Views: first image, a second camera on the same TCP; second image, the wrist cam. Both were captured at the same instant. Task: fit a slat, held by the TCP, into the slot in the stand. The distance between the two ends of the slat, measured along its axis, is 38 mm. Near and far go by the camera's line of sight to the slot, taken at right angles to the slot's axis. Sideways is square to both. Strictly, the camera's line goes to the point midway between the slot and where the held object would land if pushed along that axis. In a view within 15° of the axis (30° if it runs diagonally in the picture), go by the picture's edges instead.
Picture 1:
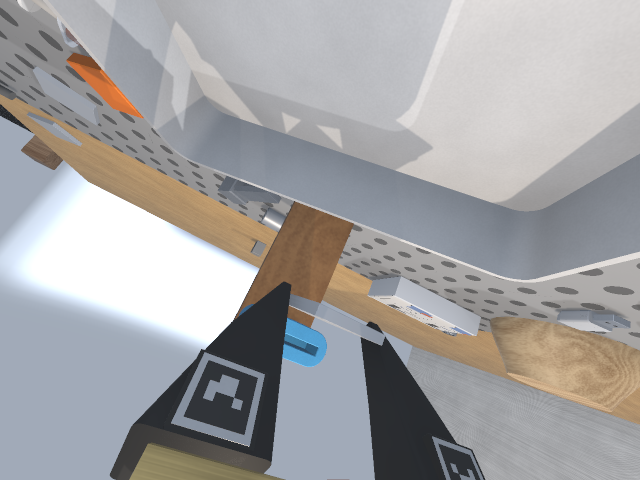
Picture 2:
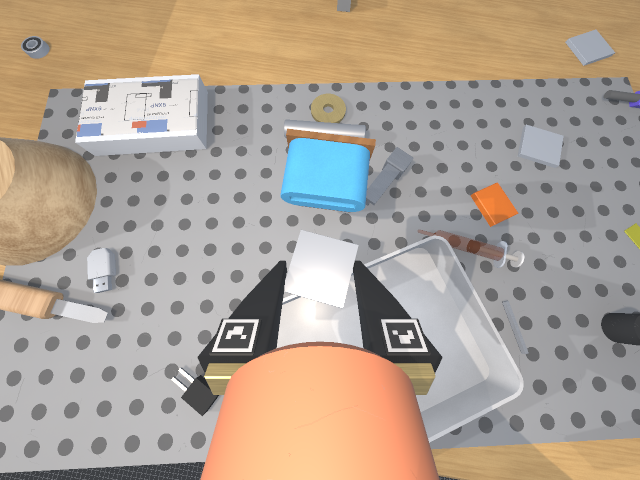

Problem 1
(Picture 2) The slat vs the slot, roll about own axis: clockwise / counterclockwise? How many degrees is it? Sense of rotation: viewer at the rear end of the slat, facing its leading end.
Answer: 1 deg counterclockwise
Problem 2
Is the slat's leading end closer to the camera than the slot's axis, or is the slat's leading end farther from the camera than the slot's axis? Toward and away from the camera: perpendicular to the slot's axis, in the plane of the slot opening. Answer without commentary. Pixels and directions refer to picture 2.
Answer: farther
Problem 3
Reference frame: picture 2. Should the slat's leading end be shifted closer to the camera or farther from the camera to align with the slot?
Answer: closer
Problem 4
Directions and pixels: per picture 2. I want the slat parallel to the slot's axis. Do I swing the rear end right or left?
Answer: right
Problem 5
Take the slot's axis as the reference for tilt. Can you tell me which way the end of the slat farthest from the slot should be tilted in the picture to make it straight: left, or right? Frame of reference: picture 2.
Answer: Right
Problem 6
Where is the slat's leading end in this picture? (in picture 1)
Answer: (304, 307)
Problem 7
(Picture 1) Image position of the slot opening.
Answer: (289, 340)
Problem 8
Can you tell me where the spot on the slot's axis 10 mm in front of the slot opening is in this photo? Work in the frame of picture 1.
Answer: (296, 345)
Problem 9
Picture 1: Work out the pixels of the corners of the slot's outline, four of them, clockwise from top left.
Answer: (261, 323), (318, 347), (315, 356), (257, 332)
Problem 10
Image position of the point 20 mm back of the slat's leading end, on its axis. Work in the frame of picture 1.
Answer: (326, 315)
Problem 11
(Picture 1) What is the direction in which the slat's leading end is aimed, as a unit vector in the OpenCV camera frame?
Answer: [-0.54, 0.03, 0.84]
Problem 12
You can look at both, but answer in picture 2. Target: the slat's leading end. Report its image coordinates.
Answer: (329, 238)
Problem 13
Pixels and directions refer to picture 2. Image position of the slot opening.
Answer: (322, 202)
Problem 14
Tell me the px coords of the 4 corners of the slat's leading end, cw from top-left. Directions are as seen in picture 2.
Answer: (300, 229), (358, 244), (357, 246), (301, 231)
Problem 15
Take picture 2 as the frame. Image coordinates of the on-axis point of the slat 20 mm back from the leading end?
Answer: (320, 269)
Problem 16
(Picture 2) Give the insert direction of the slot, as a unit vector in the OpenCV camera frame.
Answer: [0.13, -0.96, 0.24]
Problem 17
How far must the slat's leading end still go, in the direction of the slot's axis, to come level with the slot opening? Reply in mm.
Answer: 15.2 mm
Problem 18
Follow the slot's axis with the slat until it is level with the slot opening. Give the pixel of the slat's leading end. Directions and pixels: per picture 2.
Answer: (332, 214)
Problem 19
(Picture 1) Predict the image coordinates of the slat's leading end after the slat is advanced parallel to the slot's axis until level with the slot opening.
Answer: (293, 303)
